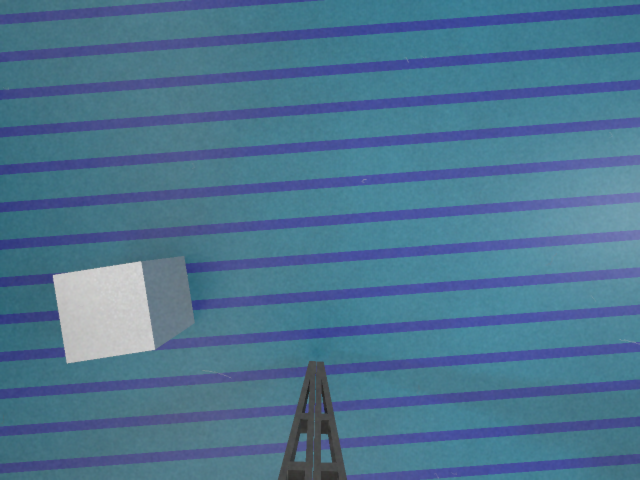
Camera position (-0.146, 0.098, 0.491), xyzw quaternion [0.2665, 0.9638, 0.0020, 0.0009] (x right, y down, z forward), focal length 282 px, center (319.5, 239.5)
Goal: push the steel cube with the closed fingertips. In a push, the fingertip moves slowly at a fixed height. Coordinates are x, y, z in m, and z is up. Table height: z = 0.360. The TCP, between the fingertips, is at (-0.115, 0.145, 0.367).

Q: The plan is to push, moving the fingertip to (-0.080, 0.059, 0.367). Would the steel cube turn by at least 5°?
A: Yes.
